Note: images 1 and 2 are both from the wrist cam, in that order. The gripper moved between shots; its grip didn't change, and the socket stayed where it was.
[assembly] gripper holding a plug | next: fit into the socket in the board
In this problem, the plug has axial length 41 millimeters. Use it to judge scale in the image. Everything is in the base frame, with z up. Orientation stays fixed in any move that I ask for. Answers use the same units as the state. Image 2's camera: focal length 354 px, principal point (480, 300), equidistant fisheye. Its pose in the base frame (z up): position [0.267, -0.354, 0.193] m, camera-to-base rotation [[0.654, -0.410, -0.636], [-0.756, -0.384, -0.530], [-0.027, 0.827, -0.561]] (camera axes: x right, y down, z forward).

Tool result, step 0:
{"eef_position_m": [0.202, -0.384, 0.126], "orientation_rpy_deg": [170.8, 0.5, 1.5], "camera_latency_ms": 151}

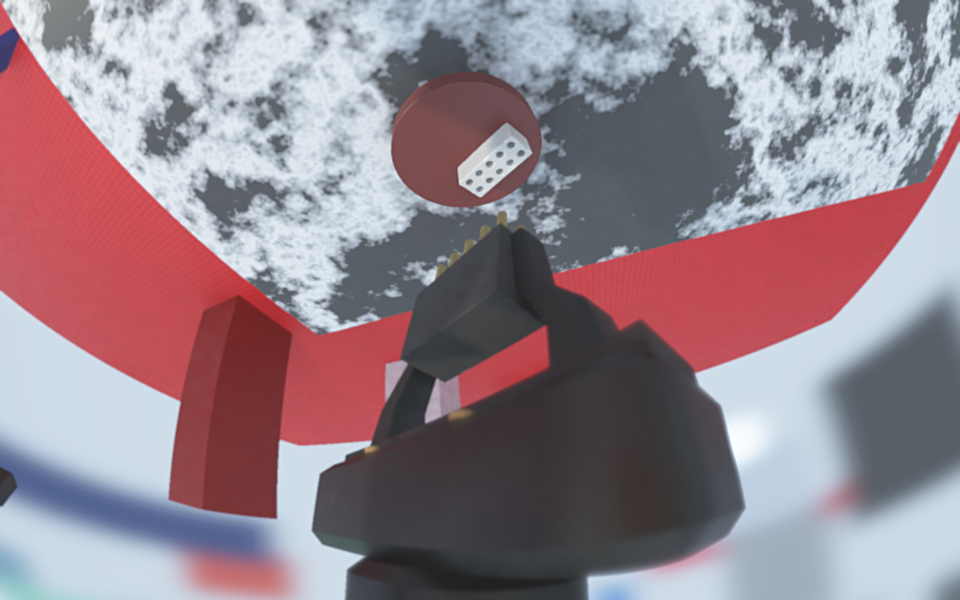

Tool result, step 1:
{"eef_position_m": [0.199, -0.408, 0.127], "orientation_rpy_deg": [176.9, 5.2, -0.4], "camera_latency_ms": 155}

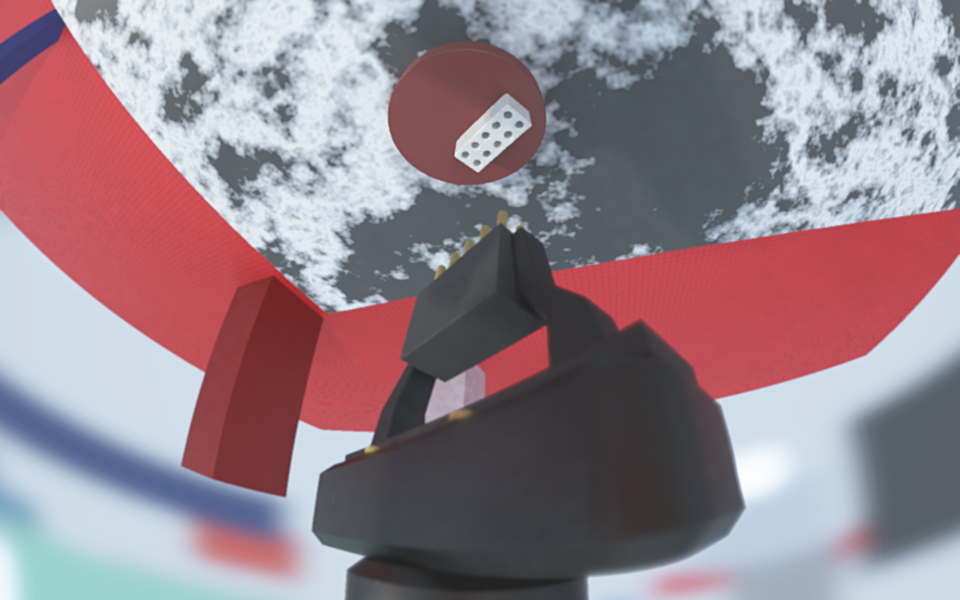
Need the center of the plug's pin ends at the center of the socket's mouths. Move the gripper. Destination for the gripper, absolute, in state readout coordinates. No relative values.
[0.200, -0.413, 0.048]
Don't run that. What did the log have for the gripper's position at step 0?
[0.202, -0.384, 0.126]
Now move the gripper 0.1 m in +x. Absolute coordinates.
[0.299, -0.408, 0.127]
